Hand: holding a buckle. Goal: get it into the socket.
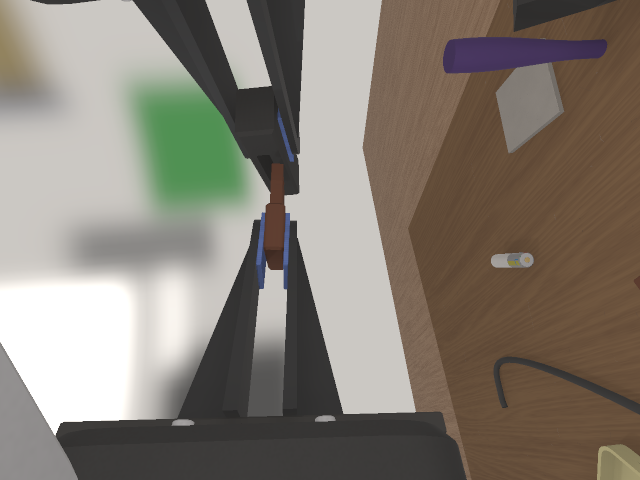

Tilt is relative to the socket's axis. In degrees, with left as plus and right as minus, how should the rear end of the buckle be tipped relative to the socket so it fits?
-2°

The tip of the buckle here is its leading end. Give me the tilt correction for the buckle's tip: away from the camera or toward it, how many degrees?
Toward the camera, 2°

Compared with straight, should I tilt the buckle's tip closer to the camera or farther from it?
Closer to the camera.

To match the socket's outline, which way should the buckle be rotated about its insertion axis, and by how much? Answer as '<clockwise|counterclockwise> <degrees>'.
counterclockwise 11

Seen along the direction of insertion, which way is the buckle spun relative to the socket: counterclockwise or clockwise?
It's spun clockwise.

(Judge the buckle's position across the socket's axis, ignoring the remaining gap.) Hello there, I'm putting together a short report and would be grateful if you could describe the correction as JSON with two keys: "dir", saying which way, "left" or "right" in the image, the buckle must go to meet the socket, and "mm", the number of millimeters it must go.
{"dir": "left", "mm": 3}
